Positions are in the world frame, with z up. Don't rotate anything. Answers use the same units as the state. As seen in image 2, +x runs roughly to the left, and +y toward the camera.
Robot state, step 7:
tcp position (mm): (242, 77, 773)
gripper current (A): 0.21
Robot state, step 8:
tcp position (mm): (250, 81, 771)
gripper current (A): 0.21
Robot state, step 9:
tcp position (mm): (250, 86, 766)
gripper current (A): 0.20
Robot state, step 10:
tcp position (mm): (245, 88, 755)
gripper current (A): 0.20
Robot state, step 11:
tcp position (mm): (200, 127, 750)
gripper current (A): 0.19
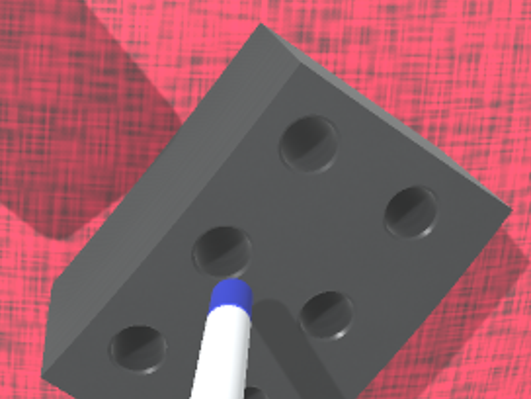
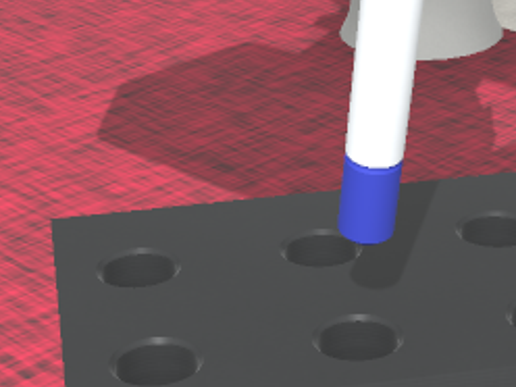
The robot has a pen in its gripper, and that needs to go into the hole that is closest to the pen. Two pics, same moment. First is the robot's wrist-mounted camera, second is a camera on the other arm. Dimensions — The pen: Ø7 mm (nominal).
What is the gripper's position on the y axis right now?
127 mm

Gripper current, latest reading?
0.19 A

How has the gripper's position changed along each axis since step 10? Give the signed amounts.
(-45, 39, -5)

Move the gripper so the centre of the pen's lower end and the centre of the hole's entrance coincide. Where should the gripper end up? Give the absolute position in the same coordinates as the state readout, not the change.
(201, 128, 736)

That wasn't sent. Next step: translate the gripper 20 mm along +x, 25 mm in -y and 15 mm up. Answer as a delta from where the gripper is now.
(20, -25, 15)
